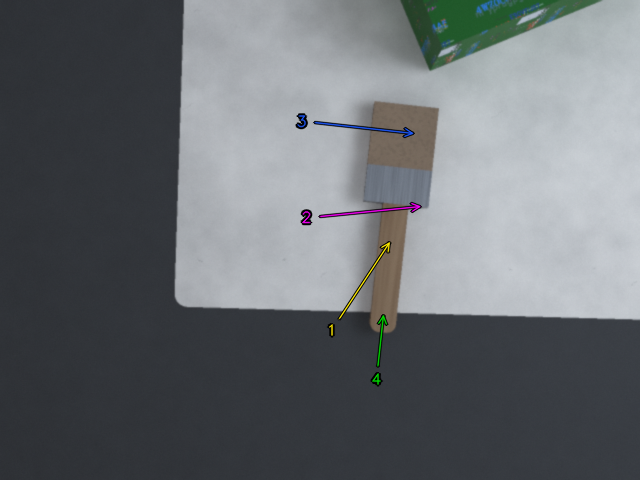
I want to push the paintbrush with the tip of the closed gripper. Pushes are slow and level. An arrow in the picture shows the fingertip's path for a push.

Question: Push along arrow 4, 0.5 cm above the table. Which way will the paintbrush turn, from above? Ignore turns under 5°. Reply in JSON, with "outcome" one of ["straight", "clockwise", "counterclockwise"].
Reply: {"outcome": "straight"}
